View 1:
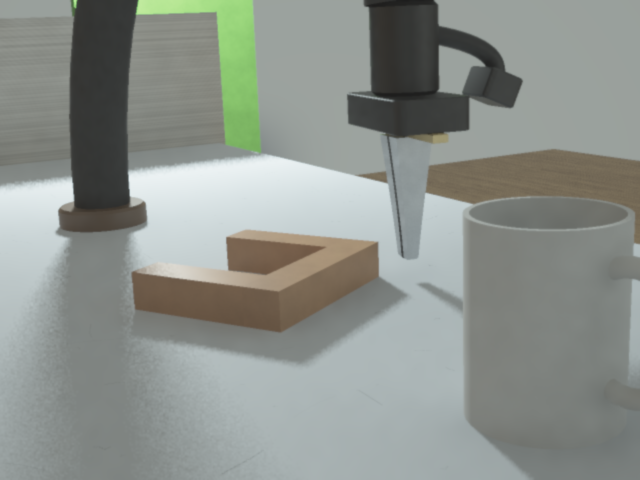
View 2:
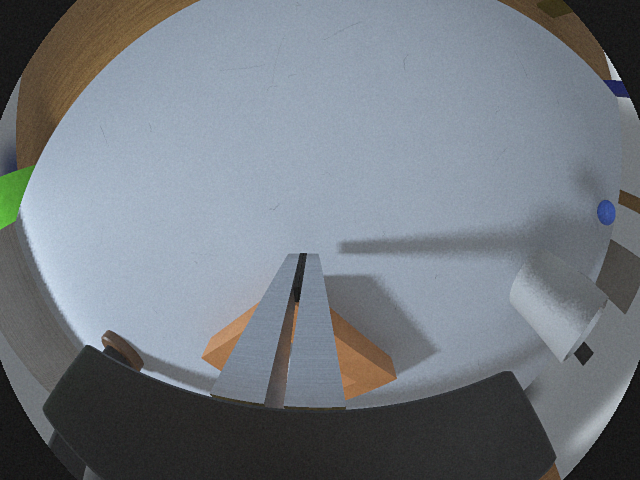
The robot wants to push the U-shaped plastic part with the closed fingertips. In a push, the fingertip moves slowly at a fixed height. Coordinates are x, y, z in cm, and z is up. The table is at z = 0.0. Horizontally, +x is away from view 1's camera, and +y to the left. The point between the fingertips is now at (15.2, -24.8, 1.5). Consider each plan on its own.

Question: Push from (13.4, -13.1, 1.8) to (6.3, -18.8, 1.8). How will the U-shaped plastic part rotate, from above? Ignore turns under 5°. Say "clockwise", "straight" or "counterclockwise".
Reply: straight

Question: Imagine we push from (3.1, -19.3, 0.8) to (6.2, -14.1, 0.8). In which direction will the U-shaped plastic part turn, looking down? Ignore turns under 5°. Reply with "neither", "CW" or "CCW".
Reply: CW

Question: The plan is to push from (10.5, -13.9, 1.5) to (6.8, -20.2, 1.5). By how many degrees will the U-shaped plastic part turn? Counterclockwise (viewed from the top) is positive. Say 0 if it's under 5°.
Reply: 19

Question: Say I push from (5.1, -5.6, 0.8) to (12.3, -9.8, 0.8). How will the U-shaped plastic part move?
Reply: It slides, and turns clockwise by about 25° (seen from above).

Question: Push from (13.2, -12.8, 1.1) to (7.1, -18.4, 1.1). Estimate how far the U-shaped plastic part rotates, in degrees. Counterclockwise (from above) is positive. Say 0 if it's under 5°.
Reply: 0

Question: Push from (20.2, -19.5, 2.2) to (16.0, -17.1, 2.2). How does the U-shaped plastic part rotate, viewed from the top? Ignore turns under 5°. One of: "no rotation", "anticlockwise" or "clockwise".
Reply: no rotation

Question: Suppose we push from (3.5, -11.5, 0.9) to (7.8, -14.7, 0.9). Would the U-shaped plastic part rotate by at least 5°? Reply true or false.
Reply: true

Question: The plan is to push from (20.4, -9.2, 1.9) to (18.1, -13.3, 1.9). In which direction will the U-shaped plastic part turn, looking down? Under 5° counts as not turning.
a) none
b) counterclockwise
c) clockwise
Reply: c

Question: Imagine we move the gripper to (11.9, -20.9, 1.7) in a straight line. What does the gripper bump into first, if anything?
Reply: The U-shaped plastic part

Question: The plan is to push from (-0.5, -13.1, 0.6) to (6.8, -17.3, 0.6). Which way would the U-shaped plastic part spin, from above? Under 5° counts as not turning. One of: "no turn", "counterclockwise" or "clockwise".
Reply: counterclockwise

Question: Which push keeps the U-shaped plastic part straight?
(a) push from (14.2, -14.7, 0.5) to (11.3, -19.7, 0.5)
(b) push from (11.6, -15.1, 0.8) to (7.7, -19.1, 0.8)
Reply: (b)

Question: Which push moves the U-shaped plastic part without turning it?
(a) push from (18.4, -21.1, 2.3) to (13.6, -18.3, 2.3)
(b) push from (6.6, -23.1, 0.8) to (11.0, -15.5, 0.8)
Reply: (b)

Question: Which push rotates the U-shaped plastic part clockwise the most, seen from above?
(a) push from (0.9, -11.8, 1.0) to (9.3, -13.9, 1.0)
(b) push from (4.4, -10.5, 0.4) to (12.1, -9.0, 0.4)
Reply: (b)

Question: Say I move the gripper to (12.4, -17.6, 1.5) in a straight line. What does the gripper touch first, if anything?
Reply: The U-shaped plastic part
